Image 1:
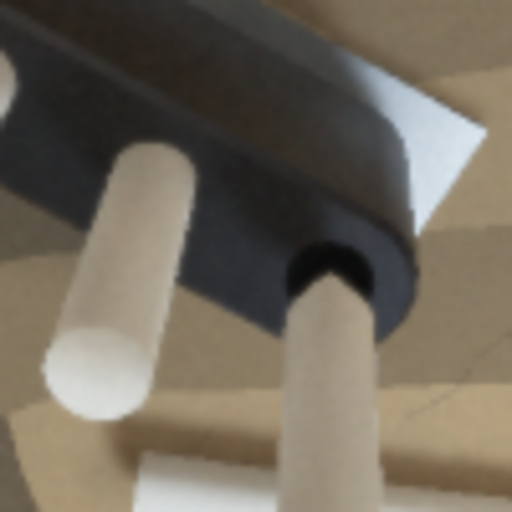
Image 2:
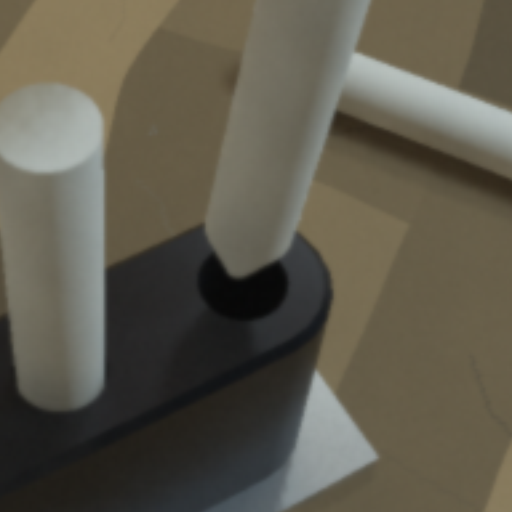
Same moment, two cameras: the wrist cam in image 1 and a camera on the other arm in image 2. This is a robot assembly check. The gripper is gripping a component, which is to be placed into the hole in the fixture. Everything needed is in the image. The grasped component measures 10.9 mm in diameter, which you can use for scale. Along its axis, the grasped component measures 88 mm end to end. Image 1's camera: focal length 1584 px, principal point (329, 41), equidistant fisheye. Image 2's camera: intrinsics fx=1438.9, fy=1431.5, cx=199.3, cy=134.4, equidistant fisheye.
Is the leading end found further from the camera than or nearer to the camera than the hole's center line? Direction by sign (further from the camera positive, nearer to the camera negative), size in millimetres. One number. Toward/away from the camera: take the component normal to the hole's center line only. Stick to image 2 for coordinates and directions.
0
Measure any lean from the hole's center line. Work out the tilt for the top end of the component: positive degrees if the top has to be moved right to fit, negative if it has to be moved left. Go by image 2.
-4°
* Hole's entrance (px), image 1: (329, 282)
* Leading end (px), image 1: (329, 284)
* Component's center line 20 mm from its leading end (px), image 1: (329, 370)
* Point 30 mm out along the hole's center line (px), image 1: (326, 399)
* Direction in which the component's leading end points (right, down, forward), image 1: [0.00, -0.38, 0.93]
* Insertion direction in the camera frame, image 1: [0.01, -0.31, 0.95]
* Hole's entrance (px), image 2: (243, 281)
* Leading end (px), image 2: (237, 268)
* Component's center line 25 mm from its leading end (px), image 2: (269, 155)
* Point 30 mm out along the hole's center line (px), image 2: (263, 140)
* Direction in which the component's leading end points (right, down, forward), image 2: [-0.12, 0.59, 0.80]
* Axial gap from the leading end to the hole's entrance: 2 mm
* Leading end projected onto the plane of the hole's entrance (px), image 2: (236, 278)
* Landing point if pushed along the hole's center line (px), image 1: (329, 275)
